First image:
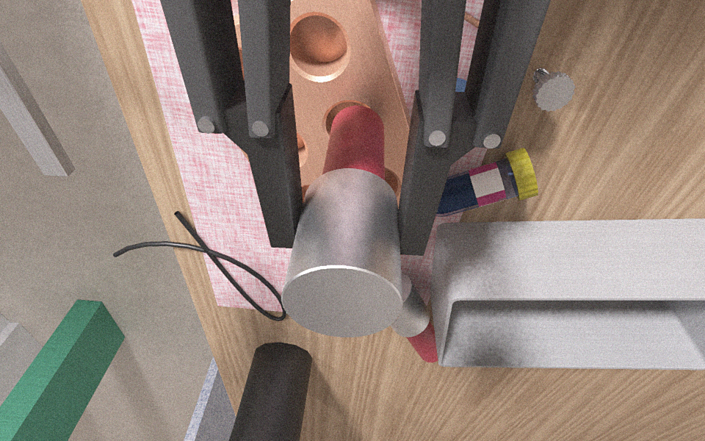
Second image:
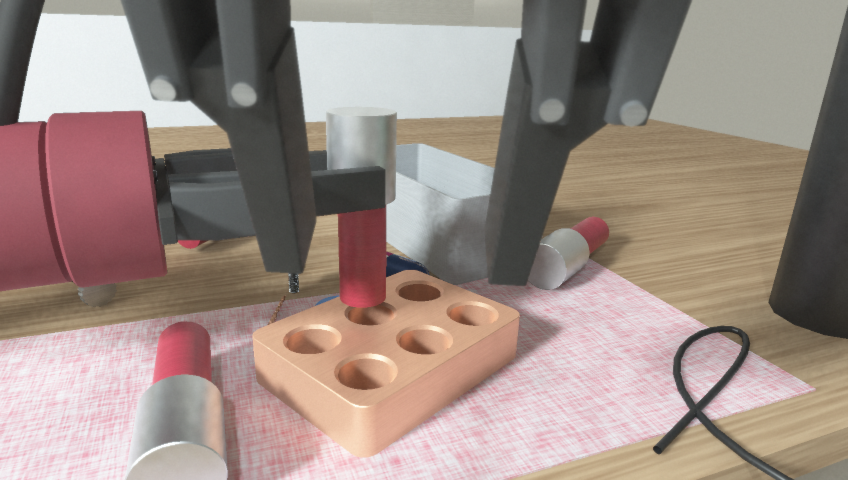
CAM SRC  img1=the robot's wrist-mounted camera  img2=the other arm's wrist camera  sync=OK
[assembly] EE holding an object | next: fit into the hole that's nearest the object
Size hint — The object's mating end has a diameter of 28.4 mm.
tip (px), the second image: (362, 296)
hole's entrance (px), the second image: (370, 312)
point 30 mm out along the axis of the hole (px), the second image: (370, 267)
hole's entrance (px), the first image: (350, 127)
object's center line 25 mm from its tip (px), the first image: (355, 155)
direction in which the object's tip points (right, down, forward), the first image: [0.04, -0.68, 0.73]
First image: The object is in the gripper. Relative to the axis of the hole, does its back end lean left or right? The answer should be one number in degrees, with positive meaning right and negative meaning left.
0
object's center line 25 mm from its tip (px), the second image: (362, 259)
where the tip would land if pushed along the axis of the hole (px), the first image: (358, 122)
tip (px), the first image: (357, 130)
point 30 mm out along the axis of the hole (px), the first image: (347, 156)
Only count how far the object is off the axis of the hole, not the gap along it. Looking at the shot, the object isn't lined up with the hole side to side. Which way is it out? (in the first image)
Right
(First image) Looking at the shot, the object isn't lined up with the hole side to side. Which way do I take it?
Left
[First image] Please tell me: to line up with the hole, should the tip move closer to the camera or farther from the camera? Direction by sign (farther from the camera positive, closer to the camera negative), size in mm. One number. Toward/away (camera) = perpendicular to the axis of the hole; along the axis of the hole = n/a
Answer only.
3.8
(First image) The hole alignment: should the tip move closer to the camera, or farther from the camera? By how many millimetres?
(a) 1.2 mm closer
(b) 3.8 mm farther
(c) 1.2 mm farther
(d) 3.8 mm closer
b
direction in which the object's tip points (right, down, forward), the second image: [-0.02, 0.94, 0.35]
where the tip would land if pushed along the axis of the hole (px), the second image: (363, 310)
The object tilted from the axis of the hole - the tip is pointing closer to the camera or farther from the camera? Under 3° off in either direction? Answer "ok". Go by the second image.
ok
